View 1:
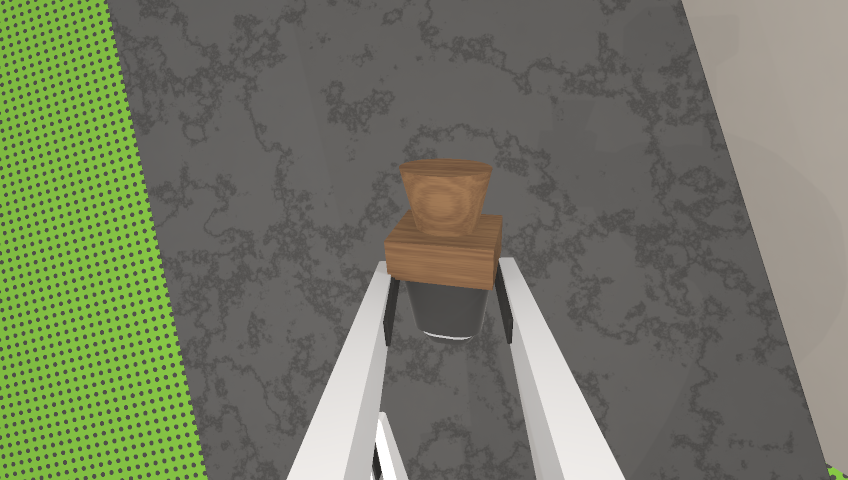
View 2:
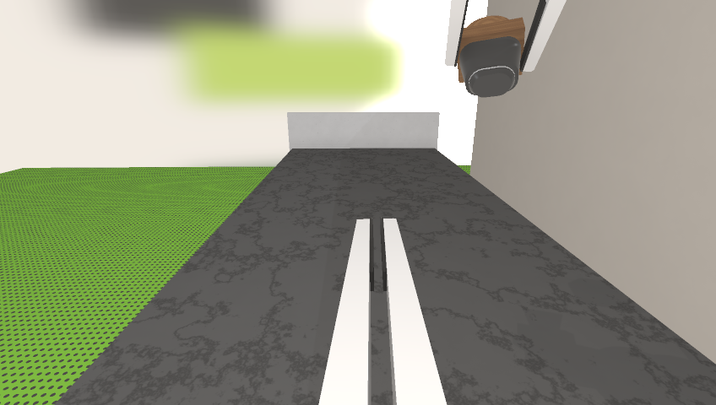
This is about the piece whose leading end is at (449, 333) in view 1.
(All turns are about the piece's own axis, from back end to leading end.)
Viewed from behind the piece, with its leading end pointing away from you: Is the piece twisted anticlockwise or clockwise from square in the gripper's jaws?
Clockwise
